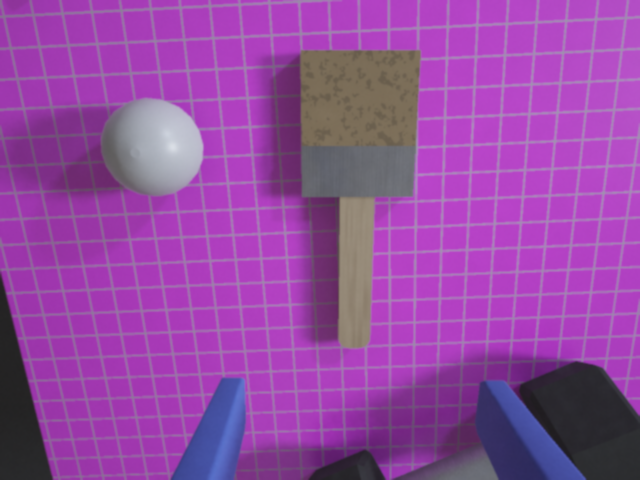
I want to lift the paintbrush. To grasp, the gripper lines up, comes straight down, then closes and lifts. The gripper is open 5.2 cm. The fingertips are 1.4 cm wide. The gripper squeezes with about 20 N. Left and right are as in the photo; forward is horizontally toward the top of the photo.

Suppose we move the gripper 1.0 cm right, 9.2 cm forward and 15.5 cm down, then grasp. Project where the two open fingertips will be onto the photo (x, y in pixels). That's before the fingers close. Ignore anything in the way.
(306, 44) and (412, 45)

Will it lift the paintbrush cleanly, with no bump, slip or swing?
No

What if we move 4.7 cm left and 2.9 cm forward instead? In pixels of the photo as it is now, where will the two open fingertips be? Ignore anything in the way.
(11, 277) and (263, 280)

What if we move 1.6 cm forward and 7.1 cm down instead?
(274, 242) and (417, 243)

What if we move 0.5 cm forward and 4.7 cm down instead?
(267, 294) and (430, 296)

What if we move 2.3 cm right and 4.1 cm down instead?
(342, 318) and (509, 320)

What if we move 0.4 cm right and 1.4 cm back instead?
(265, 451) and (489, 454)

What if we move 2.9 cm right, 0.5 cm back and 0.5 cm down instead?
(370, 405) and (590, 408)

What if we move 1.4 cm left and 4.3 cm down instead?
(223, 316) and (389, 318)
